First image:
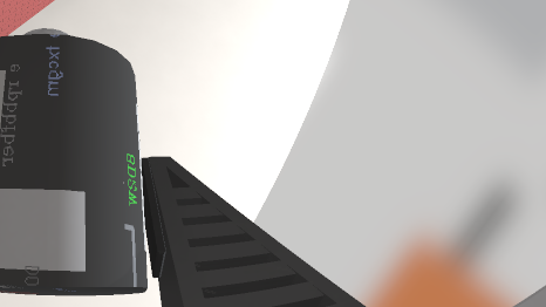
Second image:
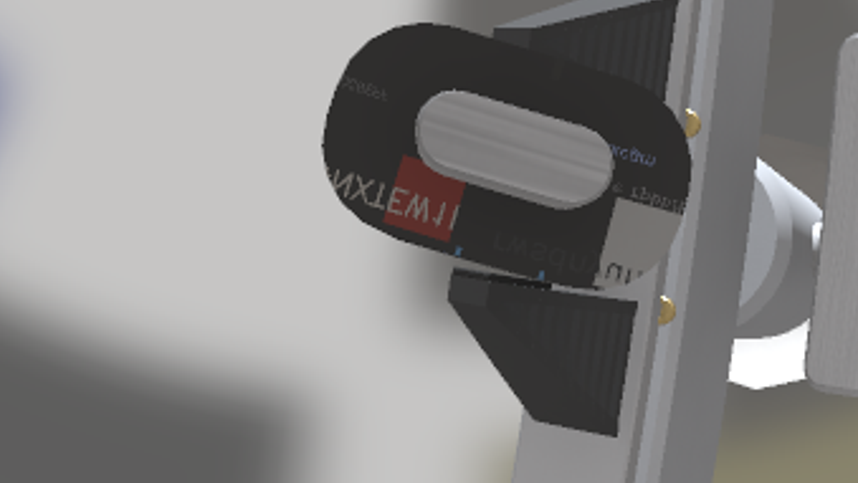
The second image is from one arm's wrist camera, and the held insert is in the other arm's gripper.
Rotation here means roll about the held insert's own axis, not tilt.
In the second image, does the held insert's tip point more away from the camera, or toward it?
Toward
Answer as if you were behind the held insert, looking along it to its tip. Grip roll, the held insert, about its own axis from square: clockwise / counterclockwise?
Counterclockwise
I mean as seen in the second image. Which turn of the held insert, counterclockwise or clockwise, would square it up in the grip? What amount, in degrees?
Counterclockwise, 7°
